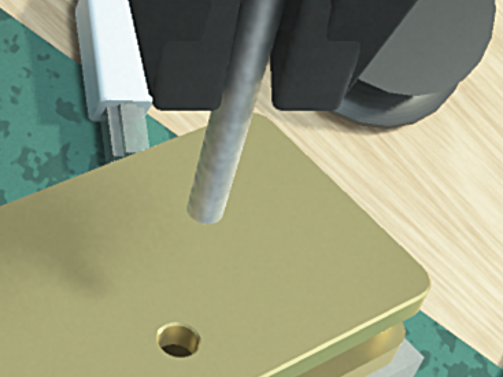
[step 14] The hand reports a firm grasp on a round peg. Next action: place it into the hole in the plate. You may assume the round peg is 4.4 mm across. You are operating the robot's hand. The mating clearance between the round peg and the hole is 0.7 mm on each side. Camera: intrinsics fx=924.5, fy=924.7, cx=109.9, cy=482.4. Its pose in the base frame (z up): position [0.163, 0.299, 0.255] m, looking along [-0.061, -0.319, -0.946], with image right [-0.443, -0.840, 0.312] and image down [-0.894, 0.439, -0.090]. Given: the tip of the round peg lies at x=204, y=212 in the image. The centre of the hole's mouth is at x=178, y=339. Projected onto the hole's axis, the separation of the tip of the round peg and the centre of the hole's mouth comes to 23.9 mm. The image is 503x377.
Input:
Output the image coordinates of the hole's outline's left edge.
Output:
x=158, y=336
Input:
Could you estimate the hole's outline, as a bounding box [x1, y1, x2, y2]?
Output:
[158, 324, 198, 355]
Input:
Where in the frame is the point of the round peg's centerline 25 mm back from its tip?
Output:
x=257, y=17
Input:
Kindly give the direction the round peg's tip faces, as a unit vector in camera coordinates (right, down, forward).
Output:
[-0.12, 0.49, 0.86]
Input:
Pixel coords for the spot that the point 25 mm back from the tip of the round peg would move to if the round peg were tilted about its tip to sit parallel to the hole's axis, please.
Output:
x=243, y=13
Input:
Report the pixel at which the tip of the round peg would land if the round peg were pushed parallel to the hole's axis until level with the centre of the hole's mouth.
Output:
x=179, y=340
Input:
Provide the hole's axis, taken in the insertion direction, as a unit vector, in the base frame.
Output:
[-0.48, 0.00, -0.88]
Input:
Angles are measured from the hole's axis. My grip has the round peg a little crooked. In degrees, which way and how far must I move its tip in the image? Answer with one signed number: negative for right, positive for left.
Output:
-3°
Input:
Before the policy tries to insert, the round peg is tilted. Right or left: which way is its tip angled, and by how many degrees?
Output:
Left, 3 degrees
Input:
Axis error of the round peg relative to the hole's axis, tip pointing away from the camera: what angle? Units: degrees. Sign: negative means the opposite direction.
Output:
0
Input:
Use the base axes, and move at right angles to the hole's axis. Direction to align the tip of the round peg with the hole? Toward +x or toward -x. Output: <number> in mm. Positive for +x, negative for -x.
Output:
0.1
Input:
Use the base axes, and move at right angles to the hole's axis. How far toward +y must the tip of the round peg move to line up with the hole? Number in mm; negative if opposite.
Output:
0.0
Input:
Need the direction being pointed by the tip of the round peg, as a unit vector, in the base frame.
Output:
[-0.44, 0.04, -0.90]
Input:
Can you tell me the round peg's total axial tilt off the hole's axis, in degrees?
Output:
3°
